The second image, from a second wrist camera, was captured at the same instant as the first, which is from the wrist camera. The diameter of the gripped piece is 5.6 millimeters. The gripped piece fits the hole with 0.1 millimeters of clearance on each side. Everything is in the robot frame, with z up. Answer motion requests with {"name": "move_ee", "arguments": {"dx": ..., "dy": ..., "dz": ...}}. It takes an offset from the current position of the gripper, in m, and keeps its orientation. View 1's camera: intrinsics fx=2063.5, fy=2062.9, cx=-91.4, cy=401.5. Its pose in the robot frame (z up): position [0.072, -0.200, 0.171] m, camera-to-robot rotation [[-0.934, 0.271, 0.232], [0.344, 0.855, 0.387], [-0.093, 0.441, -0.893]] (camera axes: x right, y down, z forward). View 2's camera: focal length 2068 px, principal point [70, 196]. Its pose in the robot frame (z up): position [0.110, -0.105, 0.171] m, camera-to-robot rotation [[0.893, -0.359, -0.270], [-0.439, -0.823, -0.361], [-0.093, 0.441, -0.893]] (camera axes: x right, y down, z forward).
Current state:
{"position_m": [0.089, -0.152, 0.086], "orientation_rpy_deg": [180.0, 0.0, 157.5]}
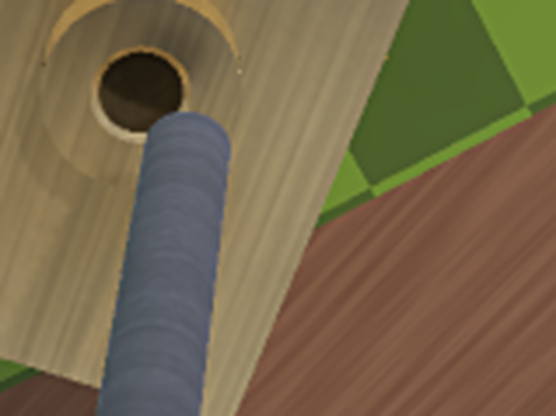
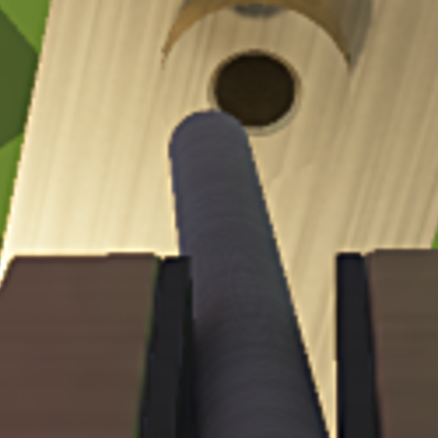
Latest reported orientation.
[180.0, 0.0, 157.5]
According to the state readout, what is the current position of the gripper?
[0.089, -0.152, 0.086]
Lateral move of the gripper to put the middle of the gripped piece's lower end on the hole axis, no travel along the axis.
{"name": "move_ee", "arguments": {"dx": 0.003, "dy": -0.001, "dz": 0.000}}
